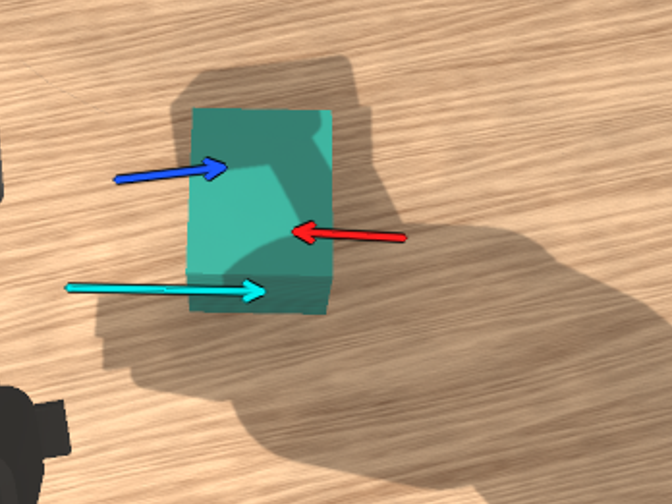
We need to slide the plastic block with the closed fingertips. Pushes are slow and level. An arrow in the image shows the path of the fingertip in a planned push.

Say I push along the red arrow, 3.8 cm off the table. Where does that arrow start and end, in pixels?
From (403, 238) to (296, 231)

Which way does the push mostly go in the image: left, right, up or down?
left

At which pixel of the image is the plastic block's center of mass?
(259, 212)

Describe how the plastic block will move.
It slides, and turns clockwise by about 15° (seen from above).
